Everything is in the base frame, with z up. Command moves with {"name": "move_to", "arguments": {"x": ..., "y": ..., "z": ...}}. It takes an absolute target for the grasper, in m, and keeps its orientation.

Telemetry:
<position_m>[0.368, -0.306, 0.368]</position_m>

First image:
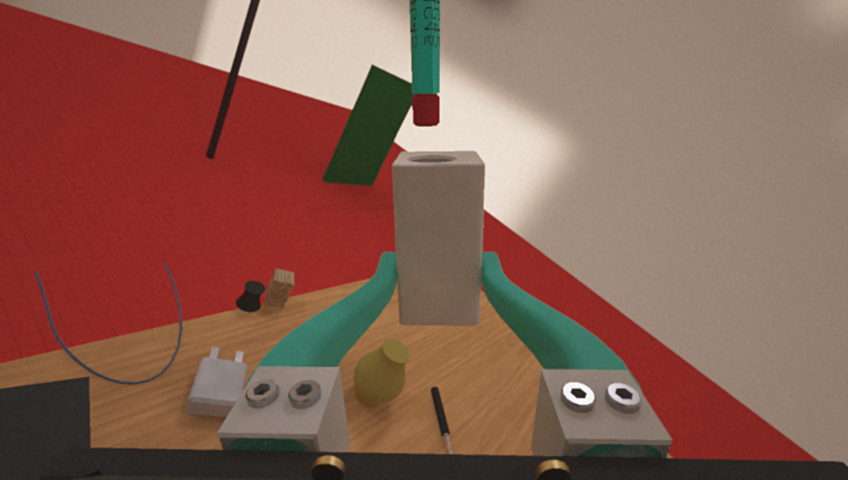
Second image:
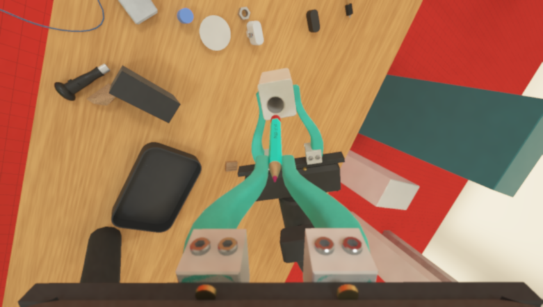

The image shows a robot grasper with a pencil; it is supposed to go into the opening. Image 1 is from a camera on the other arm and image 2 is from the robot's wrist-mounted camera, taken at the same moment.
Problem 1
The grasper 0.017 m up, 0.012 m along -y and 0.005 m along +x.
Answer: {"name": "move_to", "arguments": {"x": 0.373, "y": -0.318, "z": 0.385}}
